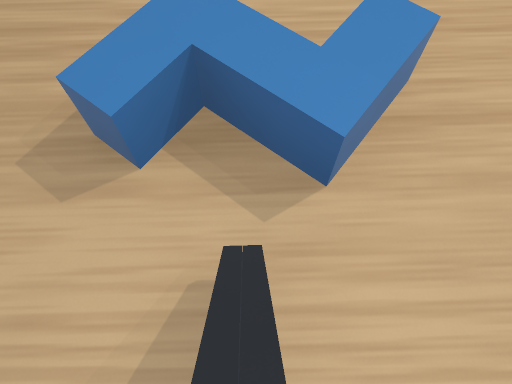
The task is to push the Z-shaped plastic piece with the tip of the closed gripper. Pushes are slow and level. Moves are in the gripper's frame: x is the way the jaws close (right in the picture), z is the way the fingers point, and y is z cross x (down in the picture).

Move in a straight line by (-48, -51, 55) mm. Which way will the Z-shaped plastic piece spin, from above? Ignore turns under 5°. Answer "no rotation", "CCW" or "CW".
CW

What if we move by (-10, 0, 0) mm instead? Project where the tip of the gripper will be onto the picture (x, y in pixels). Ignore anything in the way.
(211, 265)

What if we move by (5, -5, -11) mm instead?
(259, 271)

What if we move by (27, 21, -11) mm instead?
(333, 340)

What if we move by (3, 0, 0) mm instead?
(254, 264)
